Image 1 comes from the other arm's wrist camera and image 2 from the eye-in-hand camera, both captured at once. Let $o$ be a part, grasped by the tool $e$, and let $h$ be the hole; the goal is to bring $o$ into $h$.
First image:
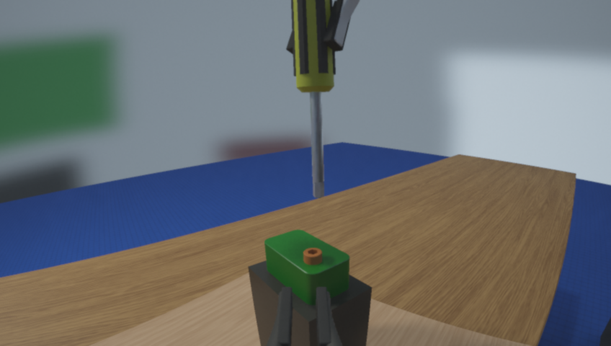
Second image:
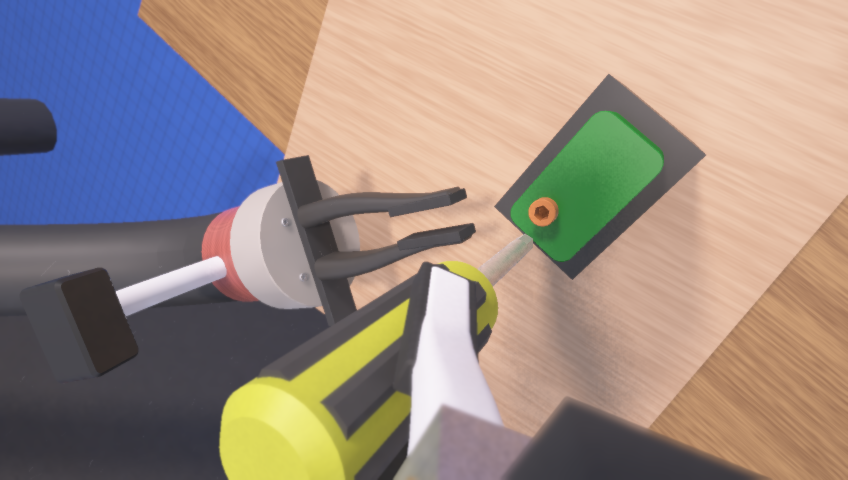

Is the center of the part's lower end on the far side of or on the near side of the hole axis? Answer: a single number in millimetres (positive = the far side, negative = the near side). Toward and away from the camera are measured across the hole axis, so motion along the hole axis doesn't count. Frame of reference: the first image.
2
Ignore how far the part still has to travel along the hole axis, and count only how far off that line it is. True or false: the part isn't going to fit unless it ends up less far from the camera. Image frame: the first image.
True
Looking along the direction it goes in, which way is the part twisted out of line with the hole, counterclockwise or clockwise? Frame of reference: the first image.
It's twisted 11° counterclockwise out of line.
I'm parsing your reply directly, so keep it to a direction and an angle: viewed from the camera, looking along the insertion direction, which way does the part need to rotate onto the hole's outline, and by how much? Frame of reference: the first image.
clockwise 11°
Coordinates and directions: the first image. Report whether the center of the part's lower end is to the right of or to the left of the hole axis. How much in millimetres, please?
5 mm right
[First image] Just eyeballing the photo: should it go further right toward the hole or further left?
It should go further left.
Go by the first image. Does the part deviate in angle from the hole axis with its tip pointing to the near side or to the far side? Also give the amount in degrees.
0°
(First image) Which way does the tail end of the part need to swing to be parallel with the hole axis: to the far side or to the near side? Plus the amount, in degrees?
0°
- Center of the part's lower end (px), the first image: [318, 196]
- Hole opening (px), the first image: [312, 251]
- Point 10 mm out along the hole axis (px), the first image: [312, 238]
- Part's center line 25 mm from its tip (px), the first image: [317, 156]
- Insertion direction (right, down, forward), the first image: [0.04, 0.97, 0.22]
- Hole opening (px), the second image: [541, 213]
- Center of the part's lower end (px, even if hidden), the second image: [525, 242]
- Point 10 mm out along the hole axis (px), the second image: [536, 217]
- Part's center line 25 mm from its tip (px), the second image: [505, 259]
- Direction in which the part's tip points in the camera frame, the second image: [0.43, -0.24, 0.87]
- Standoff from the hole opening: 37 mm
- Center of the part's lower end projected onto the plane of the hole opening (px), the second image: [547, 223]
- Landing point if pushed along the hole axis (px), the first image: [320, 250]
